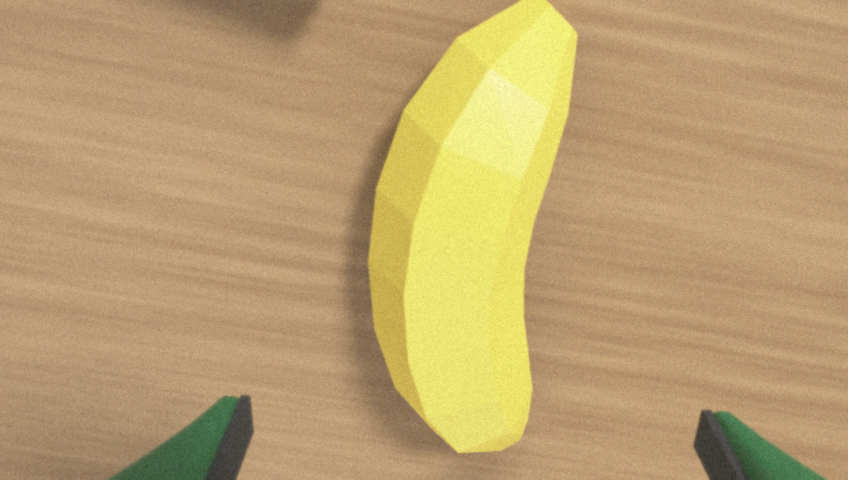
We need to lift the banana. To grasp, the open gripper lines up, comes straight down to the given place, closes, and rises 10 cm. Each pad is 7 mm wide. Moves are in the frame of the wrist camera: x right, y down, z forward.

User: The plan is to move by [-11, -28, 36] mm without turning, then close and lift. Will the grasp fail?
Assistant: No.

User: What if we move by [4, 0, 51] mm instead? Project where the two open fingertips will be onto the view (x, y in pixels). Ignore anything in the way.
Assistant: [326, 356] and [625, 366]
